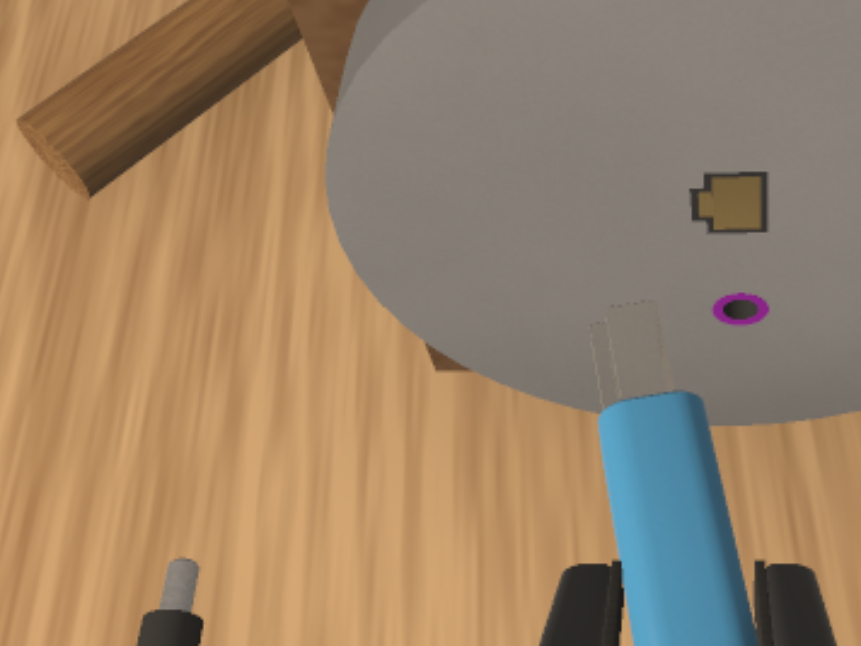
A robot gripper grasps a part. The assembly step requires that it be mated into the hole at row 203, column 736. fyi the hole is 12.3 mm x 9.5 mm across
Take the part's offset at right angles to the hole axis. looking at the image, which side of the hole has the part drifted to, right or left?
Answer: left
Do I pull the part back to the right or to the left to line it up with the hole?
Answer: right
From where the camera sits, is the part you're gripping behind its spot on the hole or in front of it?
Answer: In front
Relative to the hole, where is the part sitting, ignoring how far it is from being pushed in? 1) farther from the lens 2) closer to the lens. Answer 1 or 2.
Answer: 2
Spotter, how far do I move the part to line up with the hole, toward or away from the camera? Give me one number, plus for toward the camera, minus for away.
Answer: -10.2 mm
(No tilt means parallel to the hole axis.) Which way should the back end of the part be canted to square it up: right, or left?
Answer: It should be canted left.
